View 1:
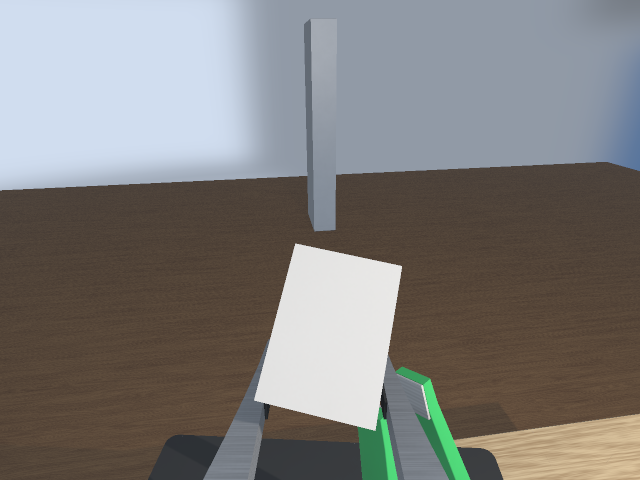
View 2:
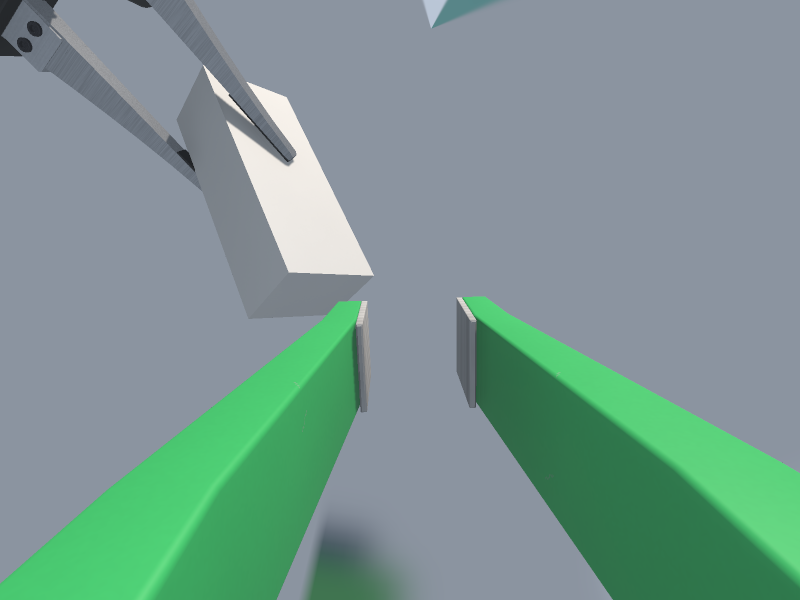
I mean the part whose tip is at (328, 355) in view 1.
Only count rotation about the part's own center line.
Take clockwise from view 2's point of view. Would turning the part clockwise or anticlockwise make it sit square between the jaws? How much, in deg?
13 degrees clockwise

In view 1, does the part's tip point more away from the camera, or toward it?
Away

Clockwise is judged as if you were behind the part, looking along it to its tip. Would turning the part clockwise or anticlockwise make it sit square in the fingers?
Anticlockwise
